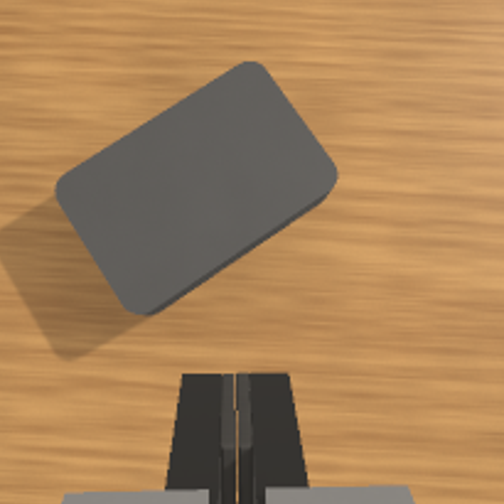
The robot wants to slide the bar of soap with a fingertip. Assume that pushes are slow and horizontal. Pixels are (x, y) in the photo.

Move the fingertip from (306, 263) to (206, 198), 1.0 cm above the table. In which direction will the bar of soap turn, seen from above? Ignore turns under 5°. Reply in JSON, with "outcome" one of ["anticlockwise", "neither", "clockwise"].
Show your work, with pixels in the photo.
In the photo, it goes mostly left.
The center of mass is at (198, 189).
The push's line passes through the center of mass.
Pushing left, through the center of mass, slides it with almost no turn.
Answer: {"outcome": "neither"}
